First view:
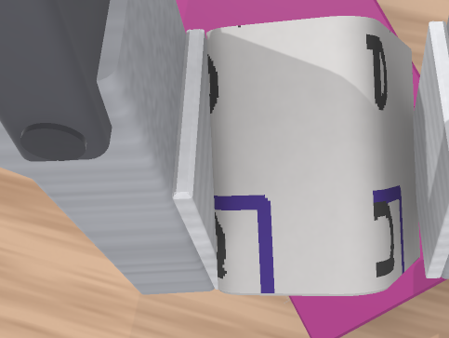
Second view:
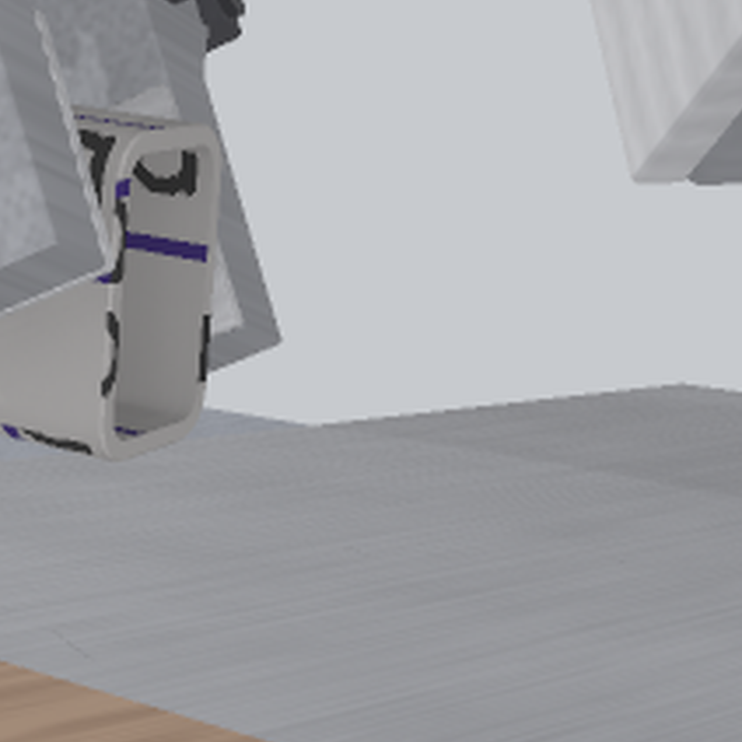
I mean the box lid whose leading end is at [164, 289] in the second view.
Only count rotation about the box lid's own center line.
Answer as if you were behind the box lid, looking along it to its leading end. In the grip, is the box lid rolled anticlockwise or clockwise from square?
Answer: clockwise

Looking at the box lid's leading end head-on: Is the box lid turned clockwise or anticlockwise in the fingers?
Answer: anticlockwise

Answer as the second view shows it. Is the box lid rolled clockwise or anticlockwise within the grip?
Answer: anticlockwise

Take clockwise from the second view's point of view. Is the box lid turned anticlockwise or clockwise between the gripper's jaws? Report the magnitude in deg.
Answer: 17° anticlockwise
